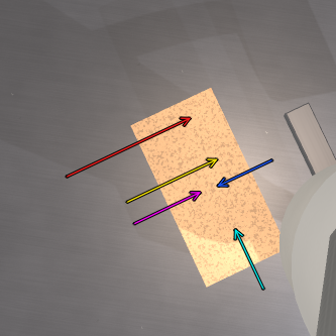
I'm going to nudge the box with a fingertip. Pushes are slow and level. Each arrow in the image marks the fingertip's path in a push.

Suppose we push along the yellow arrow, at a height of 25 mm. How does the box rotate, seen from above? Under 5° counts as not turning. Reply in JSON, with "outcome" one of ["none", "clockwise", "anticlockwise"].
{"outcome": "clockwise"}
